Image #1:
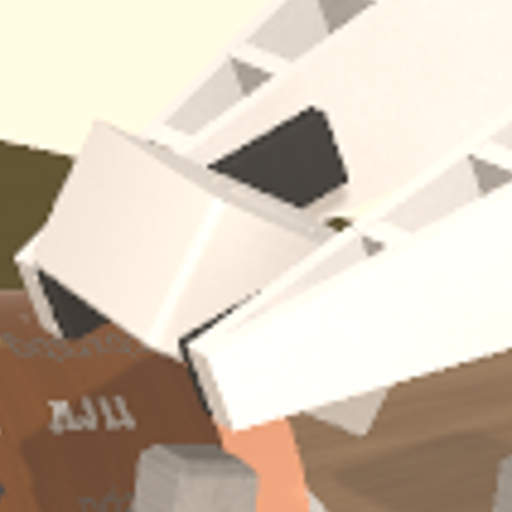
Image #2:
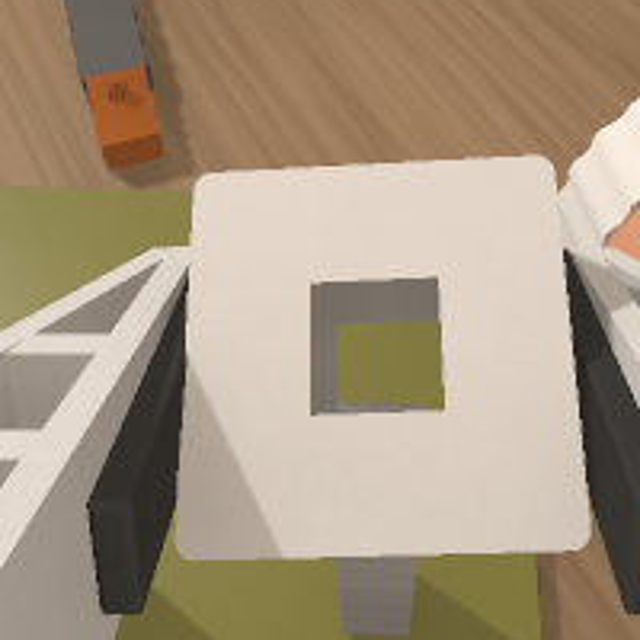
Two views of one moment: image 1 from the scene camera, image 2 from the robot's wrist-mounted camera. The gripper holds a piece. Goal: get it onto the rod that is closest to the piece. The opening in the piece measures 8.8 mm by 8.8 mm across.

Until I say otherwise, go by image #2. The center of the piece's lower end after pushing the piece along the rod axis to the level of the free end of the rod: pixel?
[389, 425]
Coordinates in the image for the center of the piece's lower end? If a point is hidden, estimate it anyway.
[391, 376]
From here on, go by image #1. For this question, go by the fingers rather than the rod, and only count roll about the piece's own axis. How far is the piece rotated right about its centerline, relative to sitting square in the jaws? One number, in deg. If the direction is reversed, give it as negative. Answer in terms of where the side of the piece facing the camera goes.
1
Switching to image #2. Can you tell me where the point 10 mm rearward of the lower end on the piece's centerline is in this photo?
[380, 355]
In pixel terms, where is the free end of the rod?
[377, 440]
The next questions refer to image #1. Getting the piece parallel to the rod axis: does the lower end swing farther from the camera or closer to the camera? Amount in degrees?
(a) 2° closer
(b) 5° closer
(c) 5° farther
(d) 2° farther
c
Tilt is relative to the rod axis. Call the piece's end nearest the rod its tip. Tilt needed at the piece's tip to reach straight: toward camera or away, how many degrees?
Away, 5°
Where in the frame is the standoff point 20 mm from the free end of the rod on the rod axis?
[230, 234]
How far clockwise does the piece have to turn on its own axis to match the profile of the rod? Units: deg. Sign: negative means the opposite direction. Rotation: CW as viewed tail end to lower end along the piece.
3
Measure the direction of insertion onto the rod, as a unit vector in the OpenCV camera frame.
[-0.12, 0.92, 0.38]
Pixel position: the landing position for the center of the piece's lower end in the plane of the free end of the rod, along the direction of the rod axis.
[182, 449]
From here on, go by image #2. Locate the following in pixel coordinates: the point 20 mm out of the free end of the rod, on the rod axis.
[377, 324]
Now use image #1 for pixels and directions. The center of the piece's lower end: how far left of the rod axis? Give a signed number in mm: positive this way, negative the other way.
1.8
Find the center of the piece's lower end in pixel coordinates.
[195, 348]
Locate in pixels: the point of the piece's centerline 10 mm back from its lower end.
[244, 248]
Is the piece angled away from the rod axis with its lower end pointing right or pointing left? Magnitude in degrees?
Left, 18°
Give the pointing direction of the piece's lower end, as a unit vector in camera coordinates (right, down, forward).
[-0.43, 0.86, 0.28]
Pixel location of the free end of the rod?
[201, 452]
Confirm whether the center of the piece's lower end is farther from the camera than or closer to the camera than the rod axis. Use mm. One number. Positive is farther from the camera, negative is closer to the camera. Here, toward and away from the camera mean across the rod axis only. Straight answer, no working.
0.2
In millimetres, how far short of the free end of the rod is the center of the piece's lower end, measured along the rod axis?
9.3 mm
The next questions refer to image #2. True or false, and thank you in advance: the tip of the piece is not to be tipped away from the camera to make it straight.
True
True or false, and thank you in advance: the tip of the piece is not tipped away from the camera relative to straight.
False
